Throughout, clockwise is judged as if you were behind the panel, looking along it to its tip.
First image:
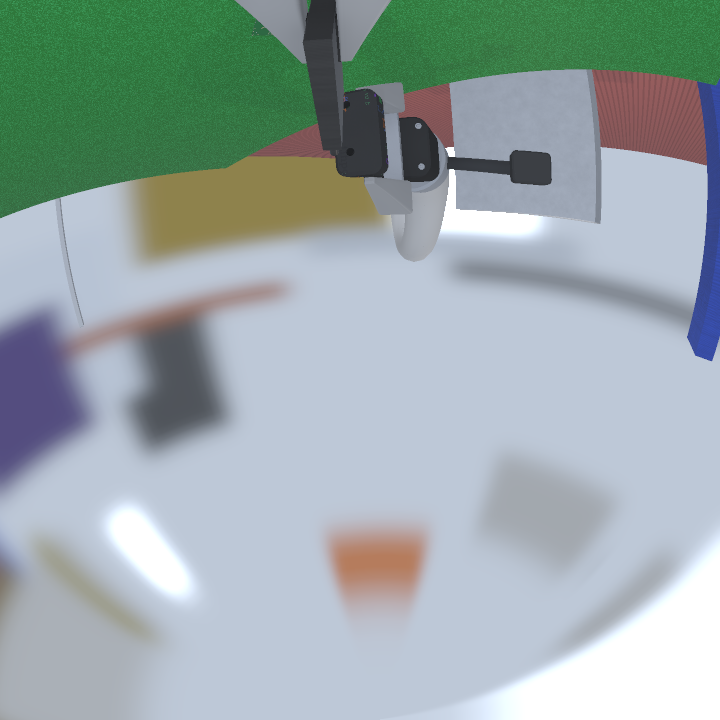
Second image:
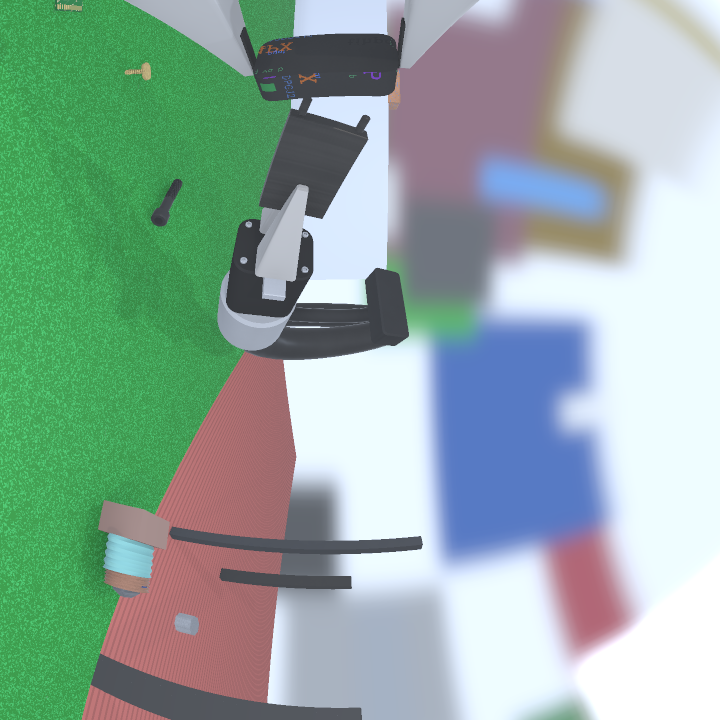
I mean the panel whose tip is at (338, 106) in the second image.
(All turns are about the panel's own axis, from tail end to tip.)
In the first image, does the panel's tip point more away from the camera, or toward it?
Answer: away

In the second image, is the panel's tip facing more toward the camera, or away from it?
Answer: toward

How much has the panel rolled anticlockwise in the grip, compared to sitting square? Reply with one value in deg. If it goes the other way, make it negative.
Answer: 0
